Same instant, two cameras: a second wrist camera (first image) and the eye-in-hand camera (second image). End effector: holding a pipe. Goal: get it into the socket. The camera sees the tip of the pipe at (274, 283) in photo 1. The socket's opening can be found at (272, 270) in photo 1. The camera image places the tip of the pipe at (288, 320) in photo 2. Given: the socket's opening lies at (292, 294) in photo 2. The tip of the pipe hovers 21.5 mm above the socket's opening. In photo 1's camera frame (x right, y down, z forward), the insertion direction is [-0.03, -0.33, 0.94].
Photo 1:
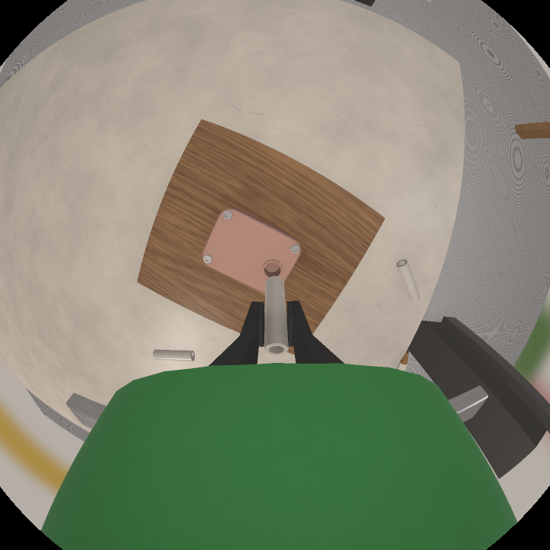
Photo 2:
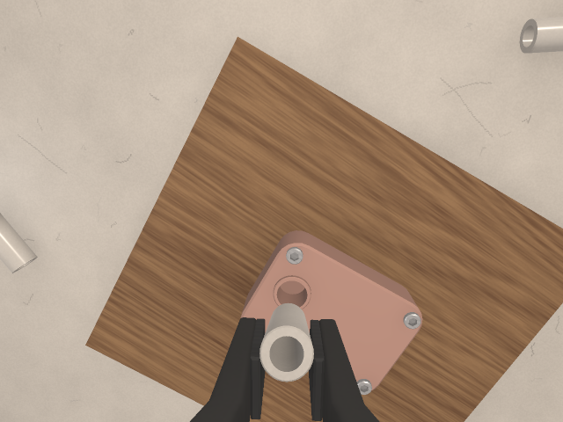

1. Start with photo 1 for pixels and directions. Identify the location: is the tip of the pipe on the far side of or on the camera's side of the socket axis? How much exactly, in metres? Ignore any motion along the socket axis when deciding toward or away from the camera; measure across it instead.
far side, 0.001 m

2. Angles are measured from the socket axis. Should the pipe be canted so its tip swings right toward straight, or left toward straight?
Left

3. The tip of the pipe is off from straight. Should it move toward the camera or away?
away
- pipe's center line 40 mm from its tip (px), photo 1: (276, 340)
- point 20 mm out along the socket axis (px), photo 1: (273, 280)
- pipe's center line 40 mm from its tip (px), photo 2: (287, 348)
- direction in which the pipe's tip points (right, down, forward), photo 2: [0.03, 0.13, 0.99]
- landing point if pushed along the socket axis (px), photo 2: (290, 291)
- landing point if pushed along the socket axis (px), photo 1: (273, 271)
